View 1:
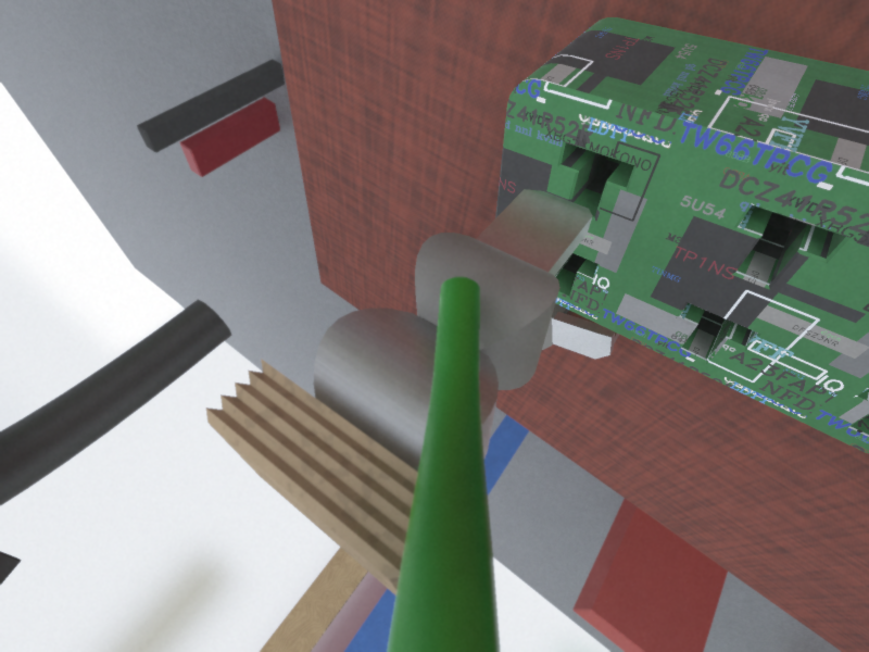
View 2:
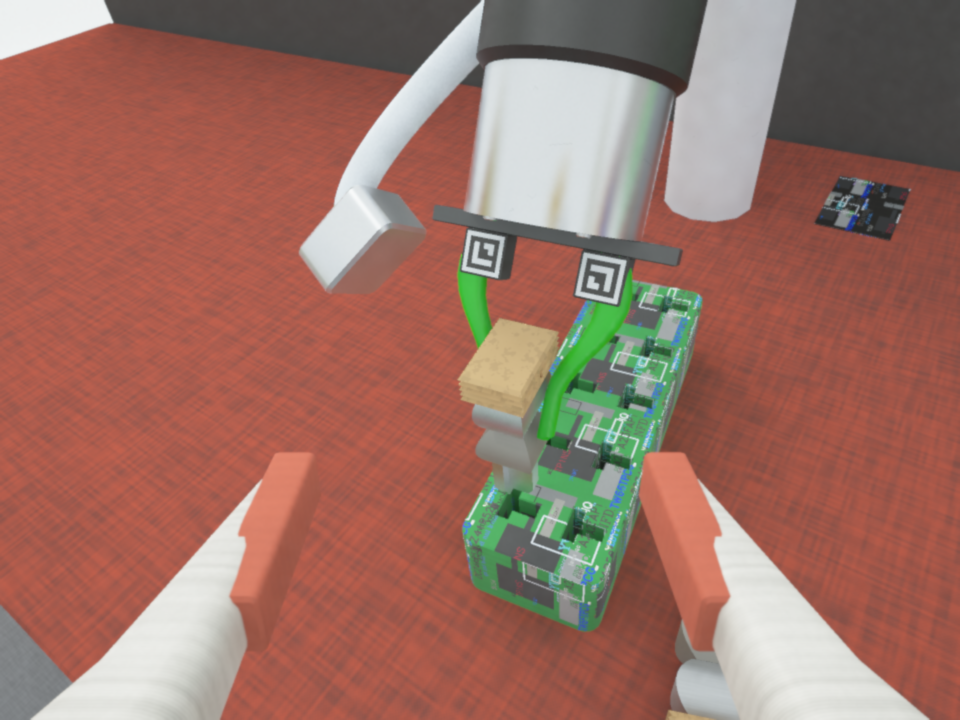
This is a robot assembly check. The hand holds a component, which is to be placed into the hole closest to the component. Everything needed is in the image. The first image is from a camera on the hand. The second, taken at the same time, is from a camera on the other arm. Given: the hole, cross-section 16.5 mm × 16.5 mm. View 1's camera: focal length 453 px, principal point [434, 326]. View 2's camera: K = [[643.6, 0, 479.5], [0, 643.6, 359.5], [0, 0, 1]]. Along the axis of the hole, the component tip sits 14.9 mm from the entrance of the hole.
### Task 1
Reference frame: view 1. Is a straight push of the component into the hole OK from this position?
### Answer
Yes. It's lined up and straight, so guide it straight in.
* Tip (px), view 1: [560, 219]
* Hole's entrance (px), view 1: [589, 185]
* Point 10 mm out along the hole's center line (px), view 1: [570, 207]
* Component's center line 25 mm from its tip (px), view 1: [503, 286]
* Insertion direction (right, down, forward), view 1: [0.59, -0.65, 0.48]
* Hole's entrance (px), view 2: [520, 505]
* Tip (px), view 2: [519, 486]
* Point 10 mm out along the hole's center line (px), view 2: [519, 492]
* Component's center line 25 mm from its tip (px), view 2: [516, 449]
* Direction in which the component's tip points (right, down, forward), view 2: [0.08, 0.73, 0.68]
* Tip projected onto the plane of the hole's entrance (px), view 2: [520, 505]
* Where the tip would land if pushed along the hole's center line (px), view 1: [588, 185]
